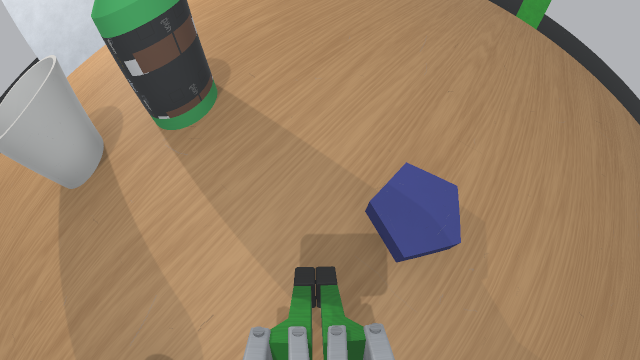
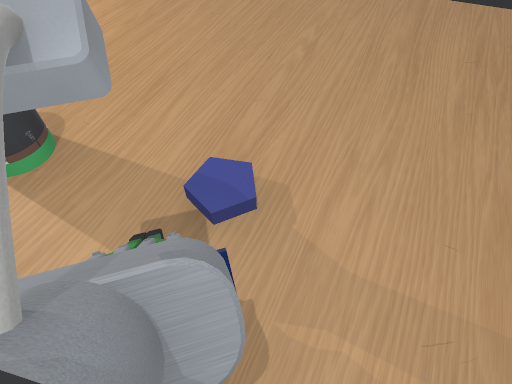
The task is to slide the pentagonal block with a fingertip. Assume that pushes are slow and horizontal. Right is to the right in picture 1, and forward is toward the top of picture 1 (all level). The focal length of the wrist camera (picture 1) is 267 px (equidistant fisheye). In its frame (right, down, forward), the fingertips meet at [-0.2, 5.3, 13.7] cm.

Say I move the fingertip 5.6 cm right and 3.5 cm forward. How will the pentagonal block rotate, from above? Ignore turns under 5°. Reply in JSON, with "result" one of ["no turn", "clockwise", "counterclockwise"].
{"result": "no turn"}

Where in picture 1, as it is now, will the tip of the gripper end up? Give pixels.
[409, 217]

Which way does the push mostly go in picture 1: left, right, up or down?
right

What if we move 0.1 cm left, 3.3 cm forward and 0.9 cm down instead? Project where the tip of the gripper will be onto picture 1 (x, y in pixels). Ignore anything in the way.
[314, 226]

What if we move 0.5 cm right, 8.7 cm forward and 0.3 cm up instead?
[323, 141]
